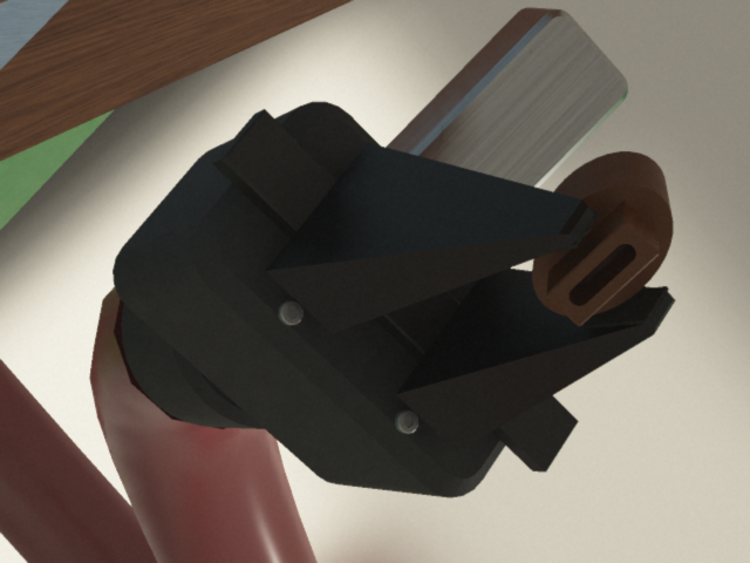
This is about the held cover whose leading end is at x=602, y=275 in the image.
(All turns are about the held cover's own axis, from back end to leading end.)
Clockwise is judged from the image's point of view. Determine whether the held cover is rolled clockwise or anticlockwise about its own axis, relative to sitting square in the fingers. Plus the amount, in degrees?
6° anticlockwise
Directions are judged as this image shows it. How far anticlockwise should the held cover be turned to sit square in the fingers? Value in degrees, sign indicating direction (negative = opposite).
-6
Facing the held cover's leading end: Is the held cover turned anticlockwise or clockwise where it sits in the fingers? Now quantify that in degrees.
6° anticlockwise
